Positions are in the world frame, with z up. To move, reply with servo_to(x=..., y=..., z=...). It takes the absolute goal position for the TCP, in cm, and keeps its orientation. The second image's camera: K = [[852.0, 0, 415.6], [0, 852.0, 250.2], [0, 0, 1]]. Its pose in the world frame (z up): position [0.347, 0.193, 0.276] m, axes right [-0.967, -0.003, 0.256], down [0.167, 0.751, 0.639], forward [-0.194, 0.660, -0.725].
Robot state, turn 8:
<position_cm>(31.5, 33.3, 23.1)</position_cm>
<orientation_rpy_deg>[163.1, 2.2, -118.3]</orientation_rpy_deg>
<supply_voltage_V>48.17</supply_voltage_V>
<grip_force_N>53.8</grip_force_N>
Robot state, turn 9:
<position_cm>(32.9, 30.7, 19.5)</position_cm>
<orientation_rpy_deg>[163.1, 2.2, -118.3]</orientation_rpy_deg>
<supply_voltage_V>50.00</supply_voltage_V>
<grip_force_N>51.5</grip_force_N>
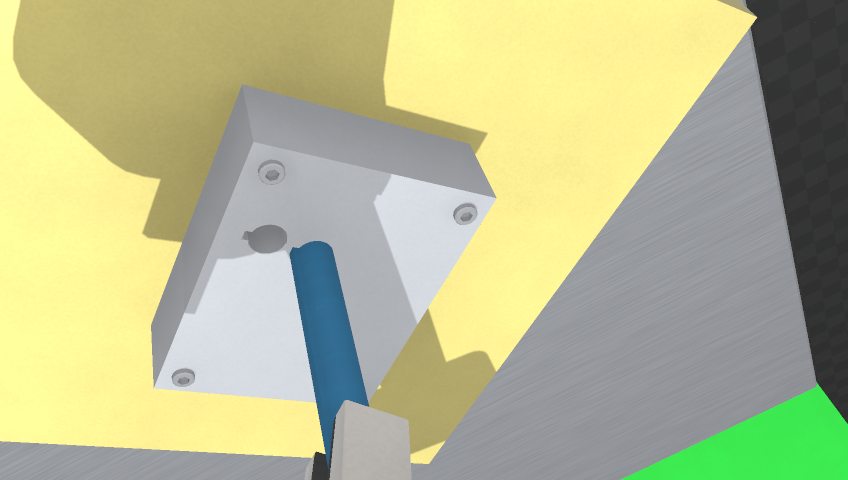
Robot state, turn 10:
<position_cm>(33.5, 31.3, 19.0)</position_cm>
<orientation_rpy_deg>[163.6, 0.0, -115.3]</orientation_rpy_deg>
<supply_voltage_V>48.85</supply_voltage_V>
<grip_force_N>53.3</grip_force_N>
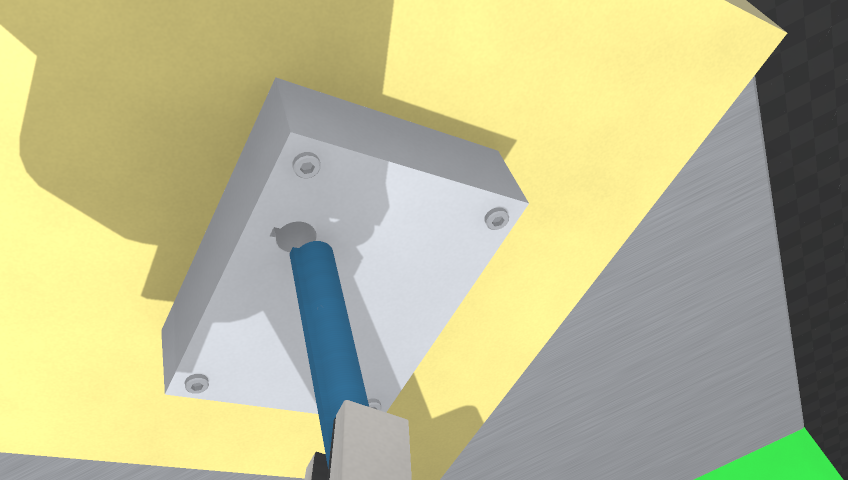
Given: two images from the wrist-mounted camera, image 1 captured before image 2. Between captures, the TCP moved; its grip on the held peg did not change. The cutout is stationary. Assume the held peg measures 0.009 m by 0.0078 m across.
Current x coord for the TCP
33.5
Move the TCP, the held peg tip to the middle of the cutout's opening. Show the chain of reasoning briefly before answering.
Now at (33.5, 31.3, 19.0)
Move by (0.3, -0.4, -0.2)
x: 33.5 + 0.3 = 33.8
y: 31.3 - 0.4 = 30.9
z: 19.0 - 0.2 = 18.8
Answer: servo_to(x=33.8, y=30.9, z=18.8)
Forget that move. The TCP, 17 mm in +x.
servo_to(x=35.2, y=31.3, z=19.0)
